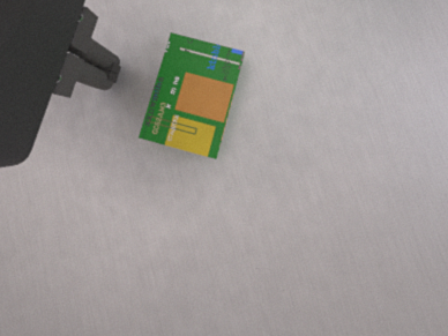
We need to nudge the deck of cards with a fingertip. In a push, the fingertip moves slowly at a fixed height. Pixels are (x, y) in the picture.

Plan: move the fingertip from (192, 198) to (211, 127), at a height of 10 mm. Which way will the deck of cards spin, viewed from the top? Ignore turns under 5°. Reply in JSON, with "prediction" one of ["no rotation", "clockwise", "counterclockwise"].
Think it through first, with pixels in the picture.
In the picture, it goes mostly up.
The center of mass is at (193, 95).
The push's line passes right of the center of mass.
Pushing up, right of the center of mass, turns it counterclockwise.
Answer: {"prediction": "counterclockwise"}
